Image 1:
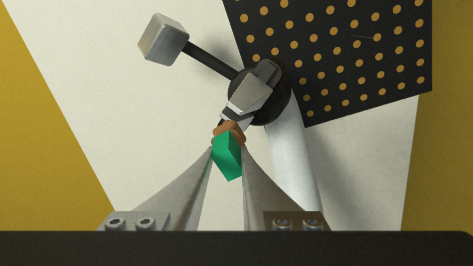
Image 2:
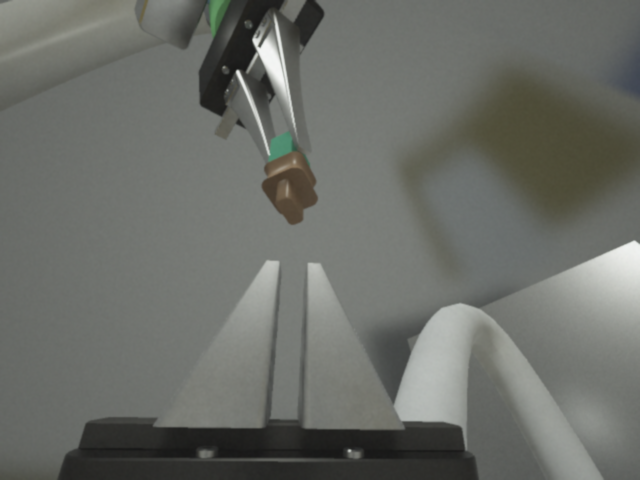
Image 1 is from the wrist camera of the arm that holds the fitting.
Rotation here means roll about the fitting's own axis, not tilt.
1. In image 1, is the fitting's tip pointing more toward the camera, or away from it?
Away
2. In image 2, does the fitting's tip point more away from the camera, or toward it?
Toward
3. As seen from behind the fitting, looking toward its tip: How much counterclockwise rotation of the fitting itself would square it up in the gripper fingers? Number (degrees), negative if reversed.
-28
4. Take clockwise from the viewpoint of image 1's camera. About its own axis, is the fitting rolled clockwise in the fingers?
No
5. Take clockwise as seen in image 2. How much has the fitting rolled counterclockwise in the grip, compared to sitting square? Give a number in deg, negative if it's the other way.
-28
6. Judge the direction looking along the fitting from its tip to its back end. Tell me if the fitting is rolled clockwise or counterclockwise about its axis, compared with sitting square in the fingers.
Clockwise
